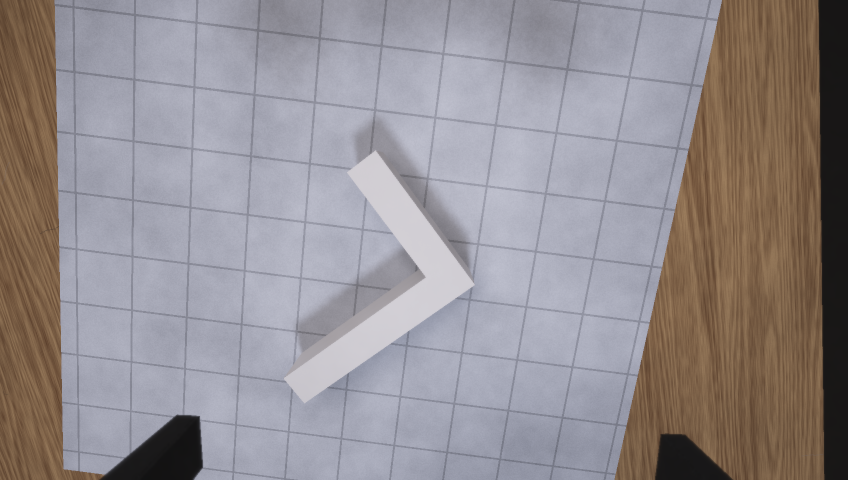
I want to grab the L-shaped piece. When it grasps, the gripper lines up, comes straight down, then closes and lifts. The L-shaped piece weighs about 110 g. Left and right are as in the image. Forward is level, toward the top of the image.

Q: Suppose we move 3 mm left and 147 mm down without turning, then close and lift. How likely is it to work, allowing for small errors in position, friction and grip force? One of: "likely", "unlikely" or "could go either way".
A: likely
